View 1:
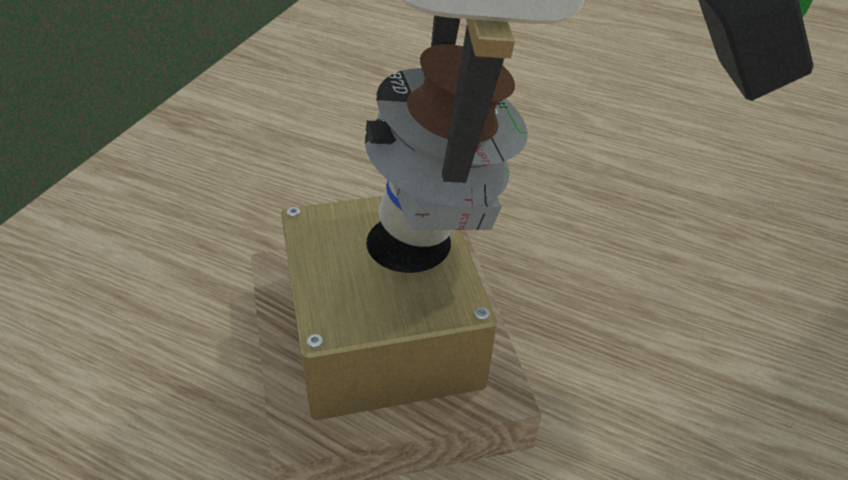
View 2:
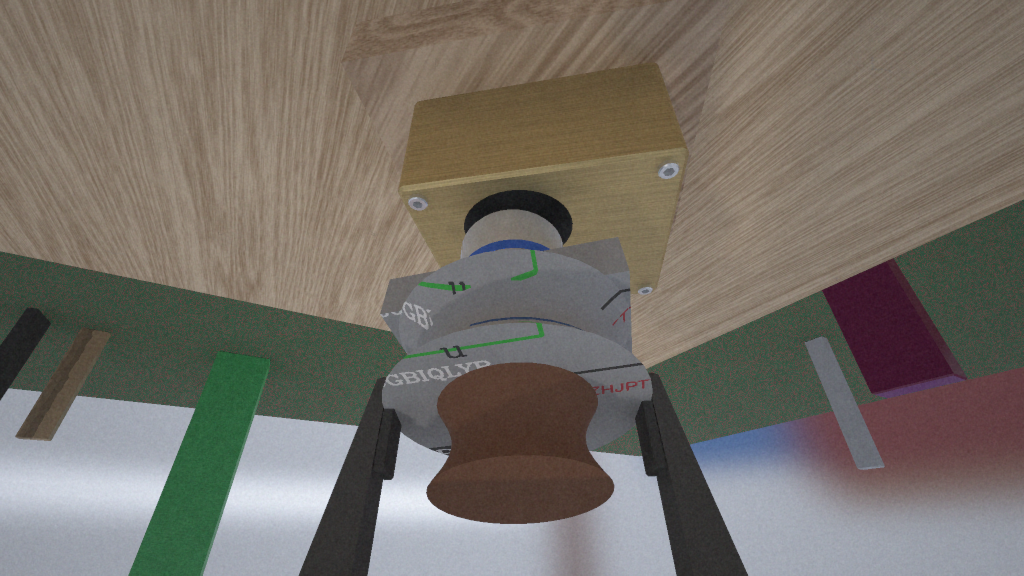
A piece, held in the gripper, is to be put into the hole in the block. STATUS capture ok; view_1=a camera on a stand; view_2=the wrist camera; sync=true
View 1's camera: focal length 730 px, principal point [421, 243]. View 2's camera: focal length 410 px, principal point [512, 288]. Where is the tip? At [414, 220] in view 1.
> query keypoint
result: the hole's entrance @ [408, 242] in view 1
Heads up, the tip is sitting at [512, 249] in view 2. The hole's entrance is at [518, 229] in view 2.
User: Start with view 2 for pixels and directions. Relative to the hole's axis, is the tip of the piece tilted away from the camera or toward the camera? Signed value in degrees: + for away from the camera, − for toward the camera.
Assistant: 13.5
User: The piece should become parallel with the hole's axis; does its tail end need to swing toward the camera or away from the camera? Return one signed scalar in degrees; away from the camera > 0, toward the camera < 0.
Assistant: 13.5
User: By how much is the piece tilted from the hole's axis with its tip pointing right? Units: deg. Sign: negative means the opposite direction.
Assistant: -1.0
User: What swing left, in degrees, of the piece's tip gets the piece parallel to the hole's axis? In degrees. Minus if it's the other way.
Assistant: -1.0
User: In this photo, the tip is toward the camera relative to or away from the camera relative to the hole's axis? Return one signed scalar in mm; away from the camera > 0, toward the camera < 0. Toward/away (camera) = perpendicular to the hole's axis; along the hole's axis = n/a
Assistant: -2.5
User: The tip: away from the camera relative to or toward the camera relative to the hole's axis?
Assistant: toward
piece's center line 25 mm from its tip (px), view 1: [430, 175]
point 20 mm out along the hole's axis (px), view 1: [409, 206]
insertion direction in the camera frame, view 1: [-0.03, 0.72, 0.69]
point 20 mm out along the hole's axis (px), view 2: [519, 279]
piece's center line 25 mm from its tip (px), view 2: [514, 308]
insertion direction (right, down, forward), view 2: [-0.01, -0.85, 0.53]
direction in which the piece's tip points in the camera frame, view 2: [-0.02, -0.70, 0.71]
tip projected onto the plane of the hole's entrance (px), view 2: [512, 224]
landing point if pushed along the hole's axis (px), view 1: [414, 238]
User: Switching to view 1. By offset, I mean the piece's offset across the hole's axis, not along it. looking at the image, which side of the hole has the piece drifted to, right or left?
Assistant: right
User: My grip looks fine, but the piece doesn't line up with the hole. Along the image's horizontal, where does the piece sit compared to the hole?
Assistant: To the right of it.
